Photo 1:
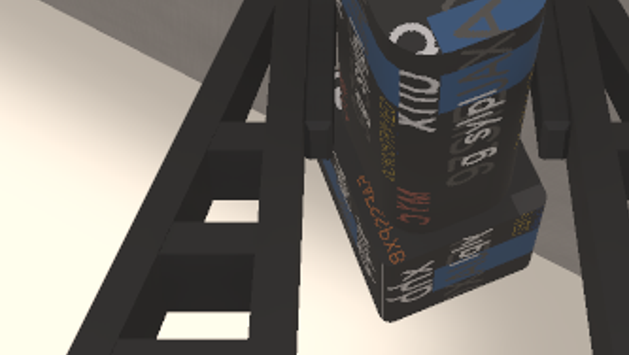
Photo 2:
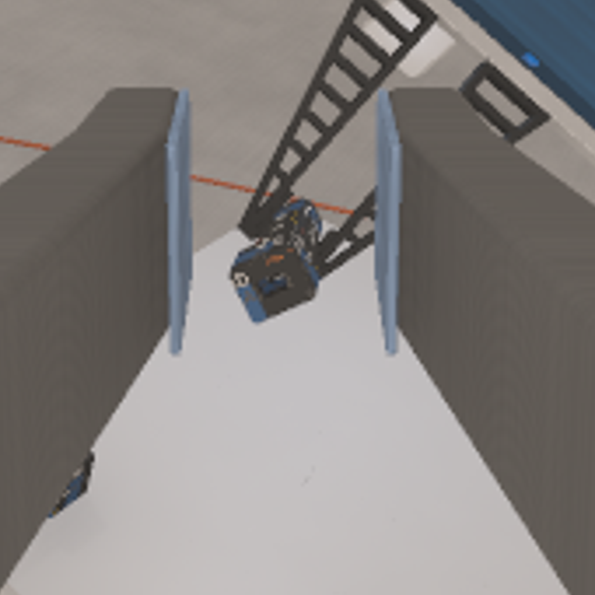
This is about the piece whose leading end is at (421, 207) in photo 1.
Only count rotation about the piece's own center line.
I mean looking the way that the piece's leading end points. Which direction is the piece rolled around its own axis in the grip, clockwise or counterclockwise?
counterclockwise
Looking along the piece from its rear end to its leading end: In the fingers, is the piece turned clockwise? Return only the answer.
no
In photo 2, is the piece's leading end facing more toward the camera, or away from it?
toward
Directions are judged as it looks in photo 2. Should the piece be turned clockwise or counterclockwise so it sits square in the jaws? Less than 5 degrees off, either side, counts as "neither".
counterclockwise
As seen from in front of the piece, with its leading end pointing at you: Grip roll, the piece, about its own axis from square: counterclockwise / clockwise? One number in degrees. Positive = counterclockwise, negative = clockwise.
-22
